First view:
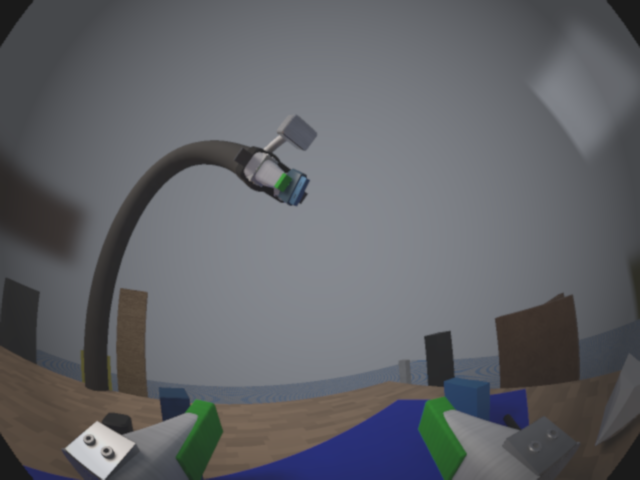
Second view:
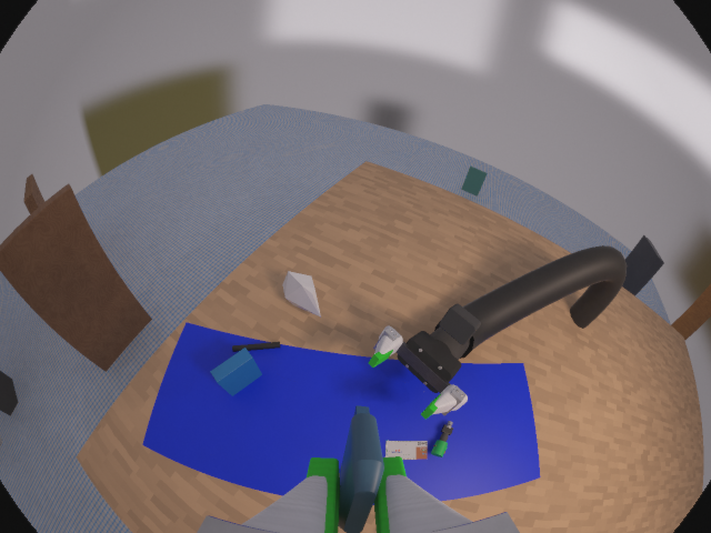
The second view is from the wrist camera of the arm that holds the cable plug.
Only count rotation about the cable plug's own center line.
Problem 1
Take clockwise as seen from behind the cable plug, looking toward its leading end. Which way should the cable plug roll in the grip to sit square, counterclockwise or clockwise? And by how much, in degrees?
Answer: Counterclockwise, 10 degrees
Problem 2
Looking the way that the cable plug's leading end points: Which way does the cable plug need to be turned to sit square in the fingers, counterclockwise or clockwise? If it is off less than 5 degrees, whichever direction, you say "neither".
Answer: Counterclockwise
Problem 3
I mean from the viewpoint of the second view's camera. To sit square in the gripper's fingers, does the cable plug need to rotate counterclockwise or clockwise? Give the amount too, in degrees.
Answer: Counterclockwise, 10 degrees
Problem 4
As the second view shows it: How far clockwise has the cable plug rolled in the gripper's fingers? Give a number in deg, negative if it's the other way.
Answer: +10
